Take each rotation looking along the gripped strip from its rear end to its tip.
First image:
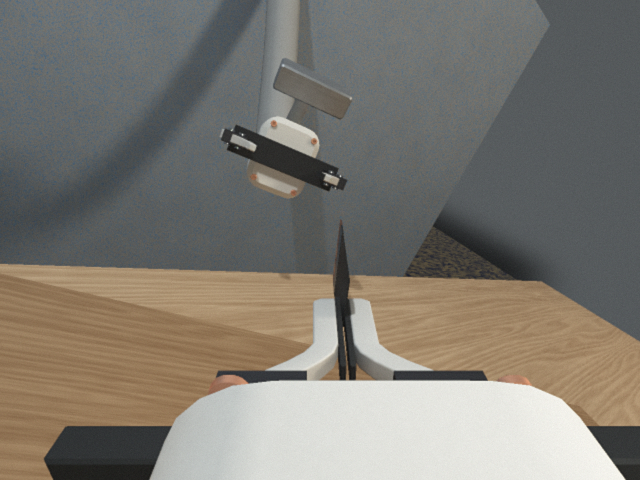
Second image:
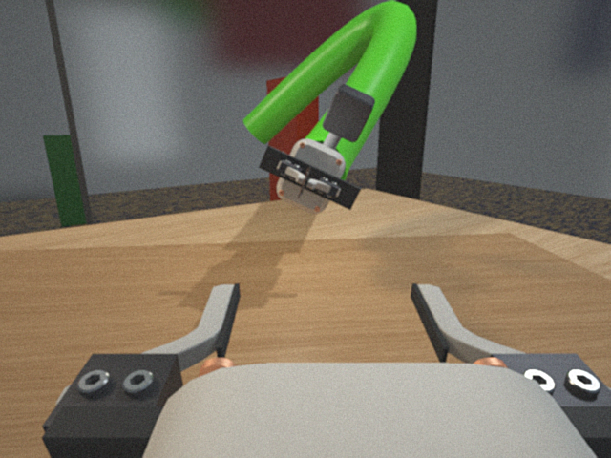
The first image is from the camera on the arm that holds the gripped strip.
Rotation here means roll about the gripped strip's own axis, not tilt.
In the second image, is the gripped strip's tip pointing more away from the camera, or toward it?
Toward

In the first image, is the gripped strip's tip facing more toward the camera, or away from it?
Away

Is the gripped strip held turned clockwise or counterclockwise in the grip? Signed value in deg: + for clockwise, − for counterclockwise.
5
